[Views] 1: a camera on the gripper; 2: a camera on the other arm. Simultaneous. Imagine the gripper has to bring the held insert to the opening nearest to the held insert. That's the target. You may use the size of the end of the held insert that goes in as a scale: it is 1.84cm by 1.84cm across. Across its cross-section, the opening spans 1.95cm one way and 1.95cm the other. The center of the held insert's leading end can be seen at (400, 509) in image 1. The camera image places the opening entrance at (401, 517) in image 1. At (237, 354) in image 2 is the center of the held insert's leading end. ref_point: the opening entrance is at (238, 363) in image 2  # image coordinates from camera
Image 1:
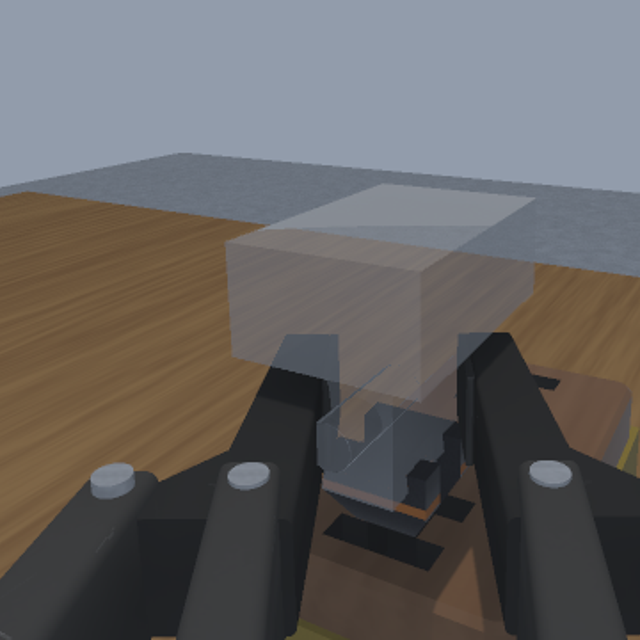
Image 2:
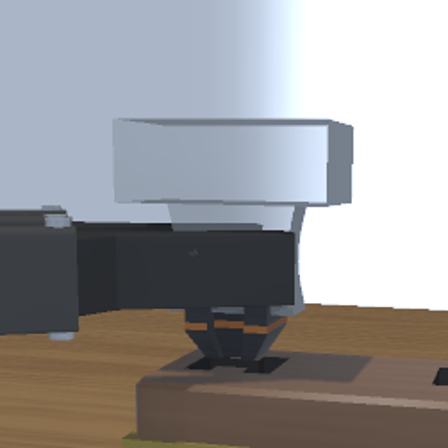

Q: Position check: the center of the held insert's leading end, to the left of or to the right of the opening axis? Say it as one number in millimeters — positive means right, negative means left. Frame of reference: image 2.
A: -0.2
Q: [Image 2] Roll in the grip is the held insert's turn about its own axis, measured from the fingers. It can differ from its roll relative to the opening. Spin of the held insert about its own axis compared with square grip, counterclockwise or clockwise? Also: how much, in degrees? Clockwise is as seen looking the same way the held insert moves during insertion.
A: Clockwise, 27.9°
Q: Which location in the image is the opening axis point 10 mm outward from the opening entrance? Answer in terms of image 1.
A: (400, 465)
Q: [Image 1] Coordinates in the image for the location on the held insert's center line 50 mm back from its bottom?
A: (397, 223)
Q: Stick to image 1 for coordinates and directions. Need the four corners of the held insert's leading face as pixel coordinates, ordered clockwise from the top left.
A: (387, 483), (442, 500), (414, 537), (356, 517)
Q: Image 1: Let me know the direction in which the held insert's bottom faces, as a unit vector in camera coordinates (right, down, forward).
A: [0.01, 0.97, 0.23]
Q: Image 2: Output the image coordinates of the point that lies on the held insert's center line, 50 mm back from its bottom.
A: (238, 127)
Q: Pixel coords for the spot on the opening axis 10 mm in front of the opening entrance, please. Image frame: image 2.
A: (238, 319)
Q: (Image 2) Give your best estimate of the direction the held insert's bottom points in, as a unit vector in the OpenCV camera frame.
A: [-0.01, 0.98, 0.20]
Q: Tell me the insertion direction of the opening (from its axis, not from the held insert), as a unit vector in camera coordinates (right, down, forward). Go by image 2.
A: [-0.02, 0.98, 0.20]
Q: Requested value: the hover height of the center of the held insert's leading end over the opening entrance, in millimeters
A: 1.9 mm
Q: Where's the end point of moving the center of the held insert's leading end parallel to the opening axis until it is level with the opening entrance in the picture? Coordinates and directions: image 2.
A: (237, 363)
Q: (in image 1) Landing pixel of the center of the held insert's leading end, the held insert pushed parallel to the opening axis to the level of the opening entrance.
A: (400, 518)
